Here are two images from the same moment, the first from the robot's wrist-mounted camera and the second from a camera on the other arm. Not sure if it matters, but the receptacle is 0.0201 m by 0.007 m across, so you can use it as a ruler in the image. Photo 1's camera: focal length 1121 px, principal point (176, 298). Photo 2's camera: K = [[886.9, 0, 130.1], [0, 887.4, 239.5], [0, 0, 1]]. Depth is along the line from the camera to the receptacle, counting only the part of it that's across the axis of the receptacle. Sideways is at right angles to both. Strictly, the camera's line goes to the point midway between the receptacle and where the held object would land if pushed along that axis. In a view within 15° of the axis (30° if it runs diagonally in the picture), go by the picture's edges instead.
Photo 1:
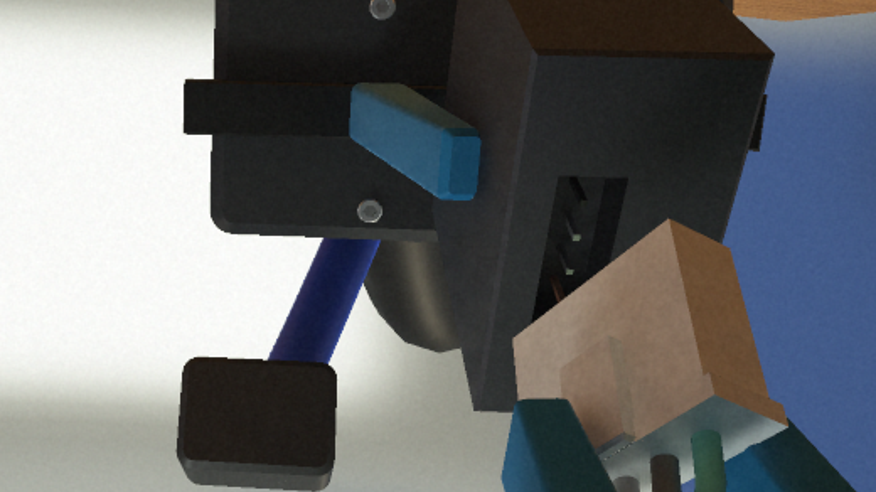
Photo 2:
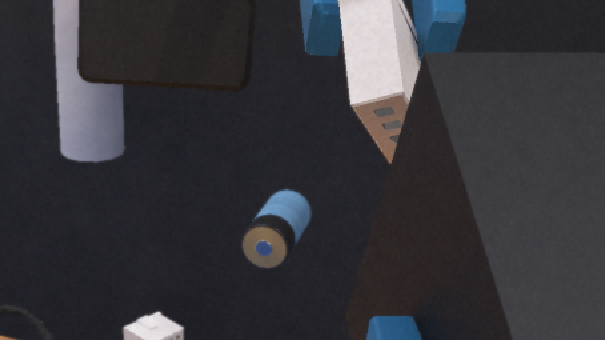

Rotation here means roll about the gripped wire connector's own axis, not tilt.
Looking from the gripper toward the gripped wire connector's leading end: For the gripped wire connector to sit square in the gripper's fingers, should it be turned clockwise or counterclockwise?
Counterclockwise
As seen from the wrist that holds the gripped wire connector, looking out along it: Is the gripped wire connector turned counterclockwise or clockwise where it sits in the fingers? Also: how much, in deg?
Clockwise, 26°
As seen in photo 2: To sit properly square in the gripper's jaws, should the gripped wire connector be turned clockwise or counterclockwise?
Clockwise
